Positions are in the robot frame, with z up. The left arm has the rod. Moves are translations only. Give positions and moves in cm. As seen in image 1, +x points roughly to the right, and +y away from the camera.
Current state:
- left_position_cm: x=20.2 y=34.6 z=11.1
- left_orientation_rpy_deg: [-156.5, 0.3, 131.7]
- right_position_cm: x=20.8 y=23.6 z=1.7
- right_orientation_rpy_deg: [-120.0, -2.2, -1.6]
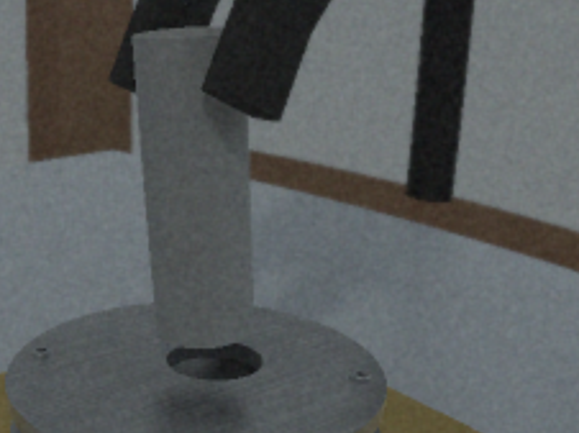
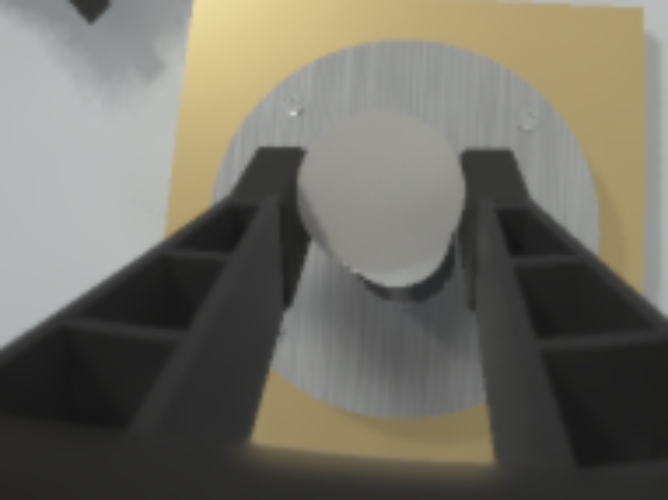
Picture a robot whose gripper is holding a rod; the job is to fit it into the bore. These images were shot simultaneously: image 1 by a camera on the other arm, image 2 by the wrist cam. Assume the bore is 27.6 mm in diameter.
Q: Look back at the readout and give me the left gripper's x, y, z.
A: x=20.2 y=34.6 z=11.1
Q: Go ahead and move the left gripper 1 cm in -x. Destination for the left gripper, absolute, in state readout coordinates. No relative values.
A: x=19.2 y=34.6 z=11.1
